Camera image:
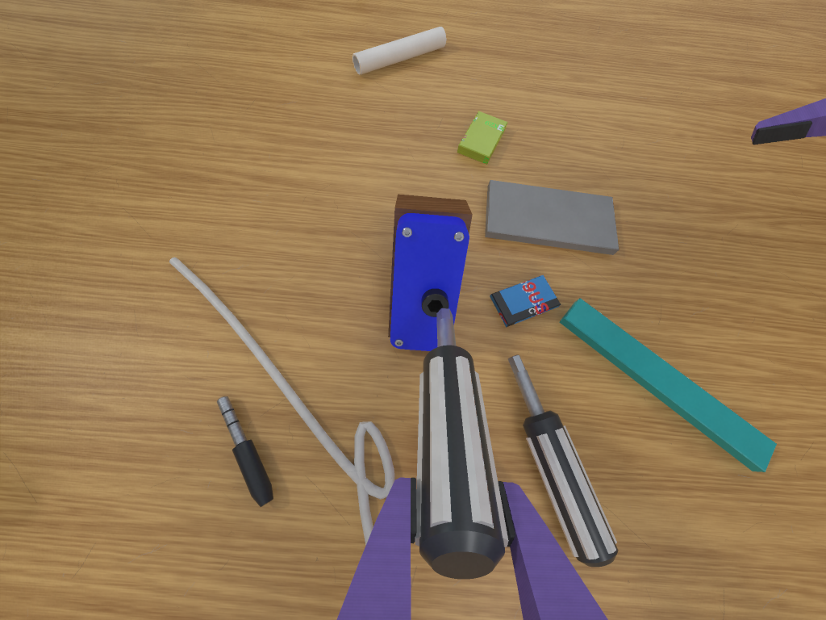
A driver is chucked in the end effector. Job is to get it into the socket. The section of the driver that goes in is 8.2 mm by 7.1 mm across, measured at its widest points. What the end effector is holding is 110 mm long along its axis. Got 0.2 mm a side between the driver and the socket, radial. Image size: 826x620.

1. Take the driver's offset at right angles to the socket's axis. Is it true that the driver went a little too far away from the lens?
No

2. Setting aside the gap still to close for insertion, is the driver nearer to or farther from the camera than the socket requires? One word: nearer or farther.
nearer

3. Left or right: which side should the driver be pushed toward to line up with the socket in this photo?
left

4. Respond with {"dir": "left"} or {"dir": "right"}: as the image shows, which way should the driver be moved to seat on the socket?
{"dir": "left"}
